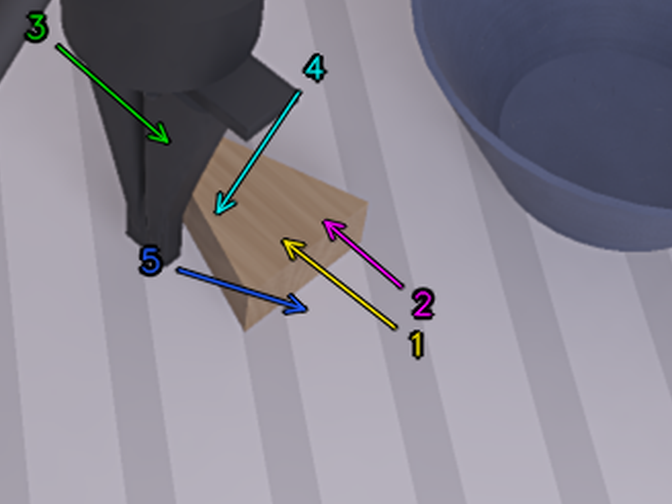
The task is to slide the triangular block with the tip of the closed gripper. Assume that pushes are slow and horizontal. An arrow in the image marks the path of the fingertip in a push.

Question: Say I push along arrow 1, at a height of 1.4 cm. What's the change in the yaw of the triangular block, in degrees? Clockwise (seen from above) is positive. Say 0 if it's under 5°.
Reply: 0
